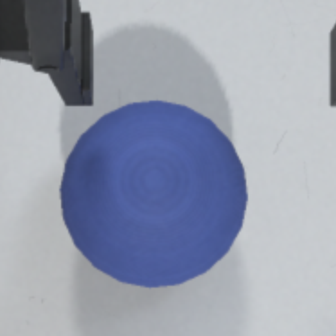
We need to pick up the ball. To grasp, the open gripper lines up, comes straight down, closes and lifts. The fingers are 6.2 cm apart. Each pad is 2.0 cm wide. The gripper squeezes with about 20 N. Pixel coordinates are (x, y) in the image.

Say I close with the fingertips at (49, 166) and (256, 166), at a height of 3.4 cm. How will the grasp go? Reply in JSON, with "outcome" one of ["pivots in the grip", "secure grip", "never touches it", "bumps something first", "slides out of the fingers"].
{"outcome": "secure grip"}
